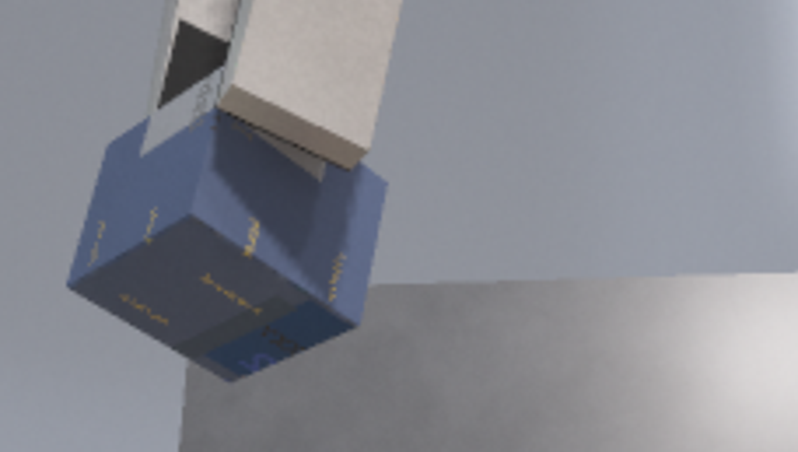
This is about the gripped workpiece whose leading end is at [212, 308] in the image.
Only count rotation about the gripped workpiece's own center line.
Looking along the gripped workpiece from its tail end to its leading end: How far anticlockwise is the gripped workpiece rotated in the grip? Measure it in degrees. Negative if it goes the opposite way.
+15.1
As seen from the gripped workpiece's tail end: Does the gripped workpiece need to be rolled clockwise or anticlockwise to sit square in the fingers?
Clockwise
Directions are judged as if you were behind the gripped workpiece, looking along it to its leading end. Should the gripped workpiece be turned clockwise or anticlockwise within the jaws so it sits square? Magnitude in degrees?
15.1 degrees clockwise
